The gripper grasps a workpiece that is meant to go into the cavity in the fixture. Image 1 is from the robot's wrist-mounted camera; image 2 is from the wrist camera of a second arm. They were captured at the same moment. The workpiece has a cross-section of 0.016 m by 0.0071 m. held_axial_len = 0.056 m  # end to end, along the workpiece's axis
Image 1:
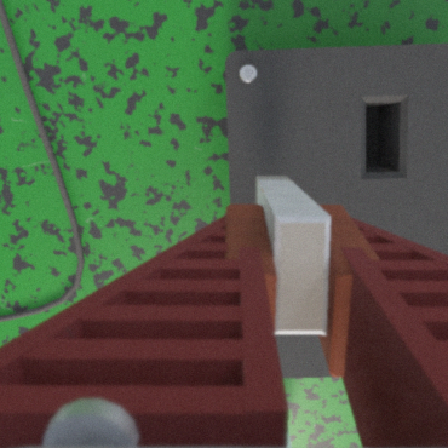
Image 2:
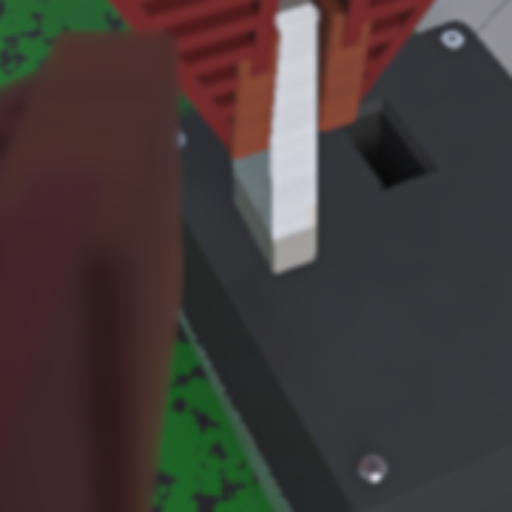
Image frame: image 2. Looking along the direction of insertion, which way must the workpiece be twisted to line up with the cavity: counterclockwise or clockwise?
counterclockwise
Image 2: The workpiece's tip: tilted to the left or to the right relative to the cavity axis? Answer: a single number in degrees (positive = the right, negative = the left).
0
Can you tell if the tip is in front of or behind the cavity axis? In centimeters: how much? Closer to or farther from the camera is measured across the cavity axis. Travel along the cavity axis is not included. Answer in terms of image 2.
in front, 2.77 cm
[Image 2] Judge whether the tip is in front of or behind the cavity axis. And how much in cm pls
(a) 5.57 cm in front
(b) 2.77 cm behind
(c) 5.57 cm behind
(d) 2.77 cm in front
d
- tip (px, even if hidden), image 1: (270, 209)
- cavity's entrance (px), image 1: (384, 137)
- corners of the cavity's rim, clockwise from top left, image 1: (367, 102), (402, 101), (401, 172), (366, 173)
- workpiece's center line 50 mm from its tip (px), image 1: (296, 265)
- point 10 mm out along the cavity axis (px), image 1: (397, 138)
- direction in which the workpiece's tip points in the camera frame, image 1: [0.01, -0.15, 0.99]
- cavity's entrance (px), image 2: (383, 143)
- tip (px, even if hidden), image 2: (274, 233)
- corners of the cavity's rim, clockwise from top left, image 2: (339, 119), (380, 104), (428, 167), (385, 184)
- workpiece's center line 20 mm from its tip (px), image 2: (273, 151)
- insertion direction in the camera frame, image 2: [0.01, 0.72, 0.69]
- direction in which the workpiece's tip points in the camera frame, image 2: [0.01, 0.72, 0.69]
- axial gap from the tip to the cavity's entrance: 0.77 cm
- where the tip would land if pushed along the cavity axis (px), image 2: (275, 263)
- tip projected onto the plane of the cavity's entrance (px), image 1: (268, 204)
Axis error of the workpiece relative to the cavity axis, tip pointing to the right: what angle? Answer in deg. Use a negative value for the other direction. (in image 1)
0
